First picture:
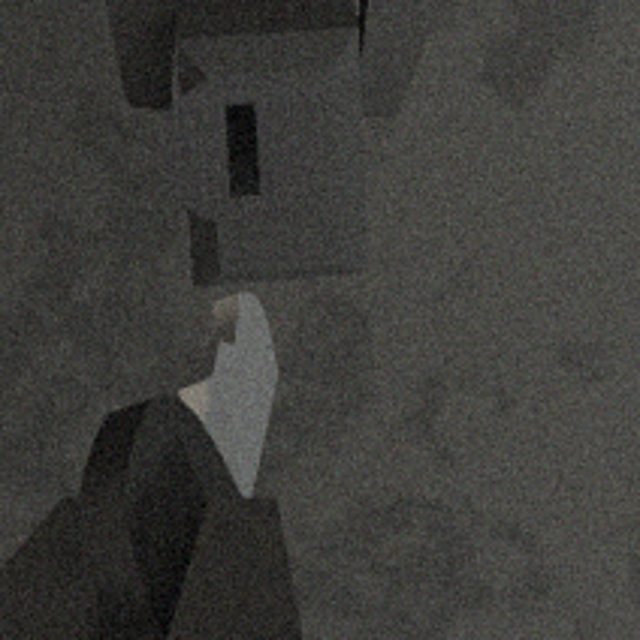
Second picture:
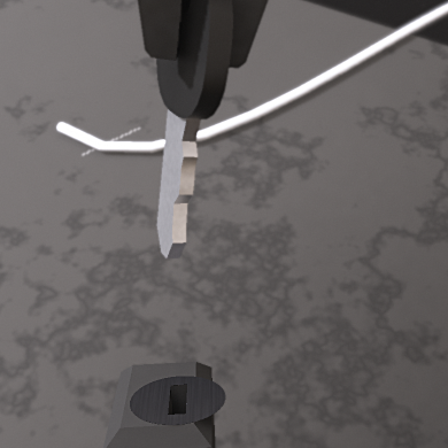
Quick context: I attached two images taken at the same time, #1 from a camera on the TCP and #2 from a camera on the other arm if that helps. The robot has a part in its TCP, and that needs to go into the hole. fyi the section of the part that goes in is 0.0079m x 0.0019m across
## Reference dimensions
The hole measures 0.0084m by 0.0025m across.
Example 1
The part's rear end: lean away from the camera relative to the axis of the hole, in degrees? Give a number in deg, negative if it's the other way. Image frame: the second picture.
-3
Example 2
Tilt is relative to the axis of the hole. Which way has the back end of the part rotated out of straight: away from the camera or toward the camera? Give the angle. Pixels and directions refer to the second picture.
Toward the camera, 3°
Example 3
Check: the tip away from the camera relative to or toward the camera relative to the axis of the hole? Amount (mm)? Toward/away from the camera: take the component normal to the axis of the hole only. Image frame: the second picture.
Away, 1.3 mm
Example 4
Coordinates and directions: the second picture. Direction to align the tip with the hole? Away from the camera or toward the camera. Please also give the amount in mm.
Toward, 1.3 mm
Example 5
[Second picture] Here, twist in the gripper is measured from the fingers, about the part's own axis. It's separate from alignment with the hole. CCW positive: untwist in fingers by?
-22°
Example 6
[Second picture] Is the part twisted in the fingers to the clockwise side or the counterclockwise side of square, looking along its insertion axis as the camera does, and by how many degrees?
the counterclockwise side, 22 degrees
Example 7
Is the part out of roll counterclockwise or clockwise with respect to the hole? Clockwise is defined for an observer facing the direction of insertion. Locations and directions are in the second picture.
Counterclockwise
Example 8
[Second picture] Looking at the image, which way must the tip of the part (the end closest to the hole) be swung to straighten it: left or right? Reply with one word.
right
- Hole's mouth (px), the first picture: (242, 150)
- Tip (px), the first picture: (248, 310)
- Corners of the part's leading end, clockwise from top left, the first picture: (229, 301), (253, 292), (267, 319), (242, 328)
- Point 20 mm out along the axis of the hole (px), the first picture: (248, 281)
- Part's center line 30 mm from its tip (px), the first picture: (179, 578)
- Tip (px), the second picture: (170, 255)
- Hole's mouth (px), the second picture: (178, 399)
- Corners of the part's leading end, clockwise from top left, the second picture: (161, 252), (174, 251), (179, 258), (166, 258)
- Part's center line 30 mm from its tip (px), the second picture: (192, 35)
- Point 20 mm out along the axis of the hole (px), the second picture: (169, 269)
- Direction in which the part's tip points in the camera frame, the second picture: [-0.13, 0.94, 0.32]
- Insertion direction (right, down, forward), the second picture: [0.02, 0.96, 0.29]
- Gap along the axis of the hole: 21.7 mm
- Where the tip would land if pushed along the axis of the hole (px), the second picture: (179, 394)
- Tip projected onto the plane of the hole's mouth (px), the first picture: (241, 164)
